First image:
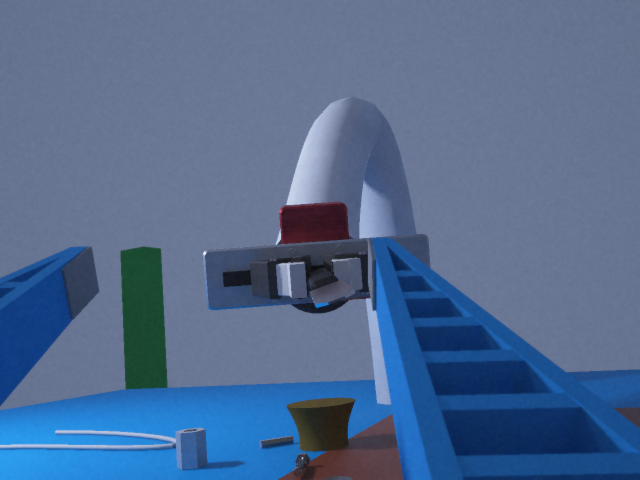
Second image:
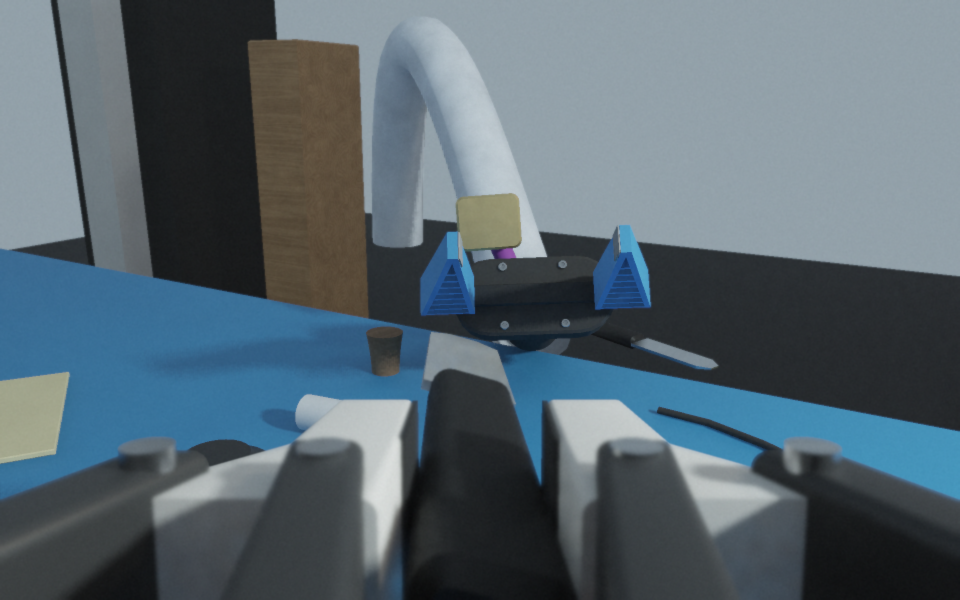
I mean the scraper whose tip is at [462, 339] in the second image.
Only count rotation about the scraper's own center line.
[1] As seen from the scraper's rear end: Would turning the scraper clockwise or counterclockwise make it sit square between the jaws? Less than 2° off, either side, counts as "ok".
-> Counterclockwise

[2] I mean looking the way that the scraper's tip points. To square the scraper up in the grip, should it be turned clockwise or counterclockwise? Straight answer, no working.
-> Counterclockwise

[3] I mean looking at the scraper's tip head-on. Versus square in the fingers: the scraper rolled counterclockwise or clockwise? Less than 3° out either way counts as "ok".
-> Counterclockwise
